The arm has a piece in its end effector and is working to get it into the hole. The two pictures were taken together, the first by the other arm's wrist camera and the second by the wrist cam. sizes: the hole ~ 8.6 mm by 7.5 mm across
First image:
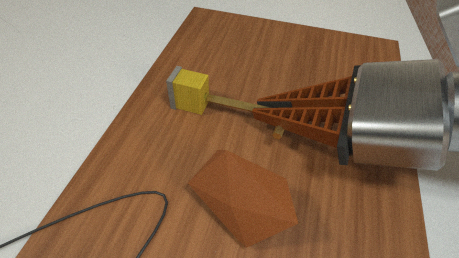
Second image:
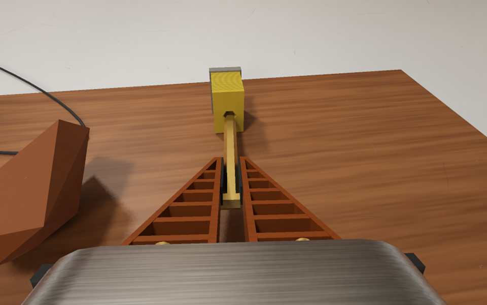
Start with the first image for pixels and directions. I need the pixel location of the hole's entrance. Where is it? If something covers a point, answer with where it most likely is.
(205, 96)
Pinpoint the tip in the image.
(207, 97)
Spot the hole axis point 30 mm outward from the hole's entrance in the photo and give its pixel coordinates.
(234, 103)
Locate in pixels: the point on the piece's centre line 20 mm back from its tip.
(226, 102)
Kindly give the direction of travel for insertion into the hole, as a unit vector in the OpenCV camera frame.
[-0.95, -0.25, 0.19]
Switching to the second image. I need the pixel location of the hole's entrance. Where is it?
(229, 116)
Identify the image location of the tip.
(229, 119)
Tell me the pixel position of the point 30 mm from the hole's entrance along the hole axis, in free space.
(233, 143)
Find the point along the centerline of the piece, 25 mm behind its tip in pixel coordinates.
(230, 138)
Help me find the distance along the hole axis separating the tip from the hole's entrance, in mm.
3
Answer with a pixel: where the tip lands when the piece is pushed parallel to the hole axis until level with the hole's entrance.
(229, 116)
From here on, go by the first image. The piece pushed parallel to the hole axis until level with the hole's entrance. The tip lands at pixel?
(205, 97)
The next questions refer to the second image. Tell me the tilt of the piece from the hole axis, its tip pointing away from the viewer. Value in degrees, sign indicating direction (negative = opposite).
6
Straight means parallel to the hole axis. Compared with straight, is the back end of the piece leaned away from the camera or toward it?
Toward the camera
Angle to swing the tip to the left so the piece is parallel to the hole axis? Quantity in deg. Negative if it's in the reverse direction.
3
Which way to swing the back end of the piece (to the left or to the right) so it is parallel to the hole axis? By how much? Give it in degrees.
3° right
